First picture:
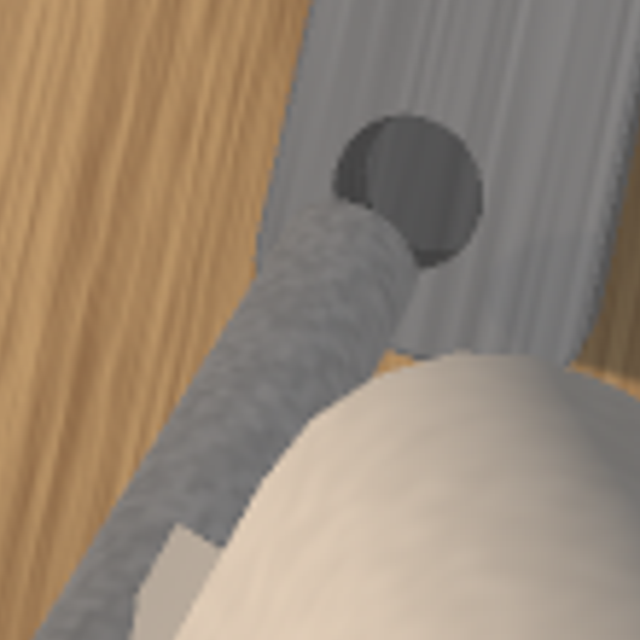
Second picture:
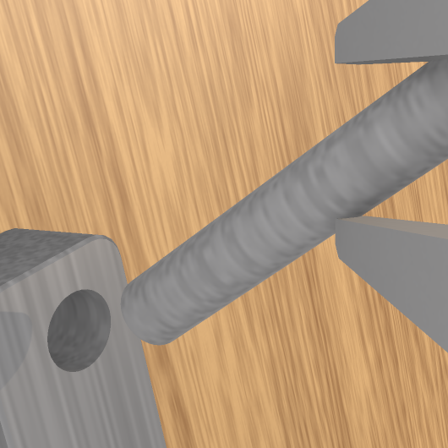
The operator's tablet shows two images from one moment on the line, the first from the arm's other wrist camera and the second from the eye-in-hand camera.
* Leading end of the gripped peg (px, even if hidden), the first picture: (354, 252)
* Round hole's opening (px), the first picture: (407, 192)
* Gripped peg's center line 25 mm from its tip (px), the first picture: (228, 477)
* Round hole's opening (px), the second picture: (80, 330)
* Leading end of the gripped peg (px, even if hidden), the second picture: (148, 313)
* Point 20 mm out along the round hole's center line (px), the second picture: (183, 345)
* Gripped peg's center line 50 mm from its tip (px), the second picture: (394, 141)
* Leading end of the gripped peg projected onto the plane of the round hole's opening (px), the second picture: (79, 304)
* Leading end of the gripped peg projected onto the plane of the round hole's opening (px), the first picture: (385, 235)
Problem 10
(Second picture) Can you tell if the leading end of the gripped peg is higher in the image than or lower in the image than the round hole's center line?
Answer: Higher
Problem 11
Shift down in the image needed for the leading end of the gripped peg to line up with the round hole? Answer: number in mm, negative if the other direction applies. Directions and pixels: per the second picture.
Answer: 3.7
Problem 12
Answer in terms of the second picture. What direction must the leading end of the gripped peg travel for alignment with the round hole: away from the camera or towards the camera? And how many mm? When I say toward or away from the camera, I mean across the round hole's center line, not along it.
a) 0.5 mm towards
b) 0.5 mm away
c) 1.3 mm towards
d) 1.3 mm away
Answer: d
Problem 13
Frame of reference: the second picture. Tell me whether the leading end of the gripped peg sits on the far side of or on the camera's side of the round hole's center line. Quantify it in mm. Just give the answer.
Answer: Camera's side, 1.3 mm
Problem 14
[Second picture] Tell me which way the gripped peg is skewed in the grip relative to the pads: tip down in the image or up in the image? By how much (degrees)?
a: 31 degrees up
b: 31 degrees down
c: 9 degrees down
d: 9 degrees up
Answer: b
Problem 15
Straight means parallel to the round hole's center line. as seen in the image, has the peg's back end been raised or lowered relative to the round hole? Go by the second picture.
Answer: it's been raised.
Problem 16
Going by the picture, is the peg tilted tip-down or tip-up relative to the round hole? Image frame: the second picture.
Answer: tip-down
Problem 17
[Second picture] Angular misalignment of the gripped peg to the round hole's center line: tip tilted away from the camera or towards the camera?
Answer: Away
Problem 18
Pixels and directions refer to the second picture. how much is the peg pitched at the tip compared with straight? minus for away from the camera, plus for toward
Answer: -16°
